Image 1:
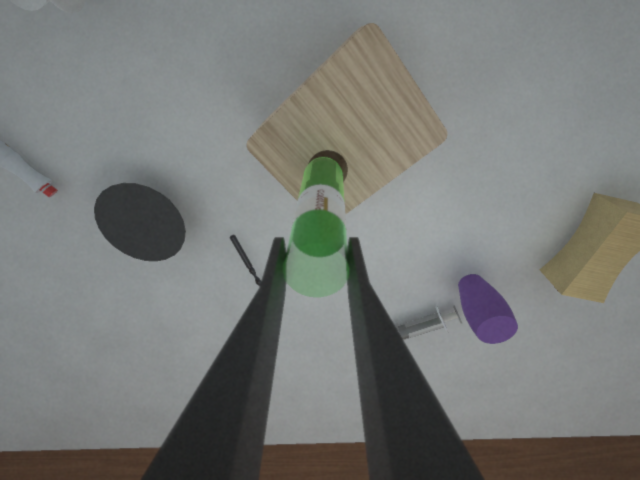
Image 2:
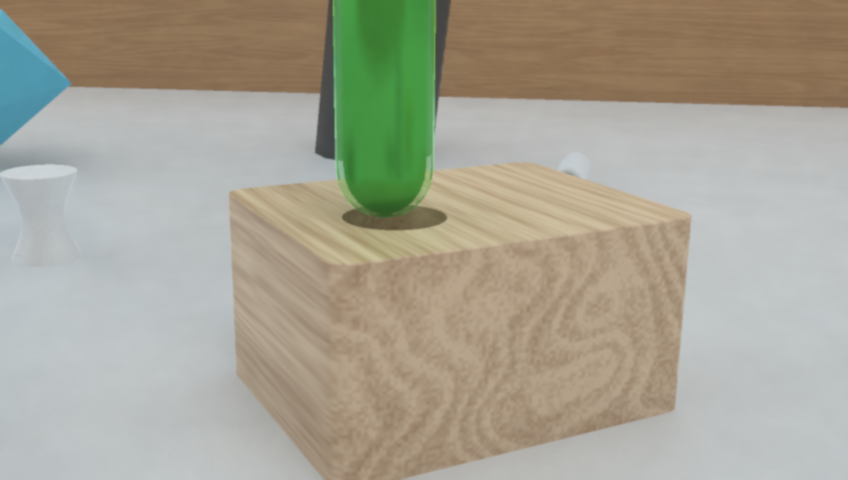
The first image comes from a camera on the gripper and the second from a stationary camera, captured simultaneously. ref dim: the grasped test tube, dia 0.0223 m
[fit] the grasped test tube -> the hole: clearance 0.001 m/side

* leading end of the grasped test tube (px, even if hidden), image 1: x=323, y=170
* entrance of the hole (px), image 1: x=327, y=170
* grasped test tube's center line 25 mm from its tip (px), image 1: x=322, y=186
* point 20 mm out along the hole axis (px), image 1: x=326, y=182
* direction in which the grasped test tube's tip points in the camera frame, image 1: [0.04, -0.52, 0.85]
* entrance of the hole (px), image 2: x=394, y=216
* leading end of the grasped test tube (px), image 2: x=384, y=215
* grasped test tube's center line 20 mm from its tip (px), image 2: x=384, y=129
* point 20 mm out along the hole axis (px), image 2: x=394, y=130
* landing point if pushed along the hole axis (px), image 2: x=384, y=216
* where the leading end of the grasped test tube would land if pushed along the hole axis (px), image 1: x=323, y=170
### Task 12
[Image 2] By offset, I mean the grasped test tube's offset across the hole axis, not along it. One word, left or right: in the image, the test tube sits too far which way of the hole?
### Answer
left
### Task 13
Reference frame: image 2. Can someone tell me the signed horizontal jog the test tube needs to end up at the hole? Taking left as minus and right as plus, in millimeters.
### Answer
+2.2 mm
